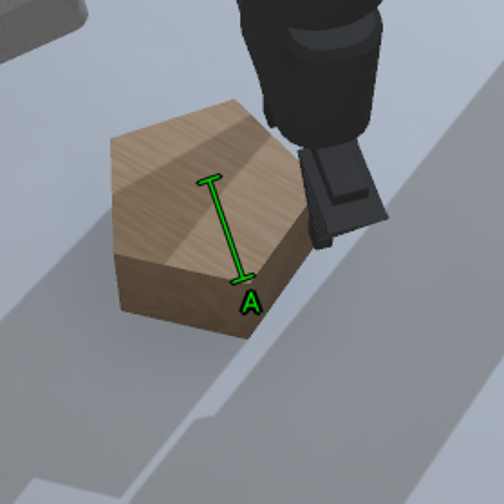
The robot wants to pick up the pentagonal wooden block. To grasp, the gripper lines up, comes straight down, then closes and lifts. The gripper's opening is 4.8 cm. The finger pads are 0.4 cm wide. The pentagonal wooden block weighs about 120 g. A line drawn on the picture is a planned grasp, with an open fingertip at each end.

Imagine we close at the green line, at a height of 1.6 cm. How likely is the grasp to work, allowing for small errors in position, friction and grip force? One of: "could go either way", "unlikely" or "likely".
unlikely
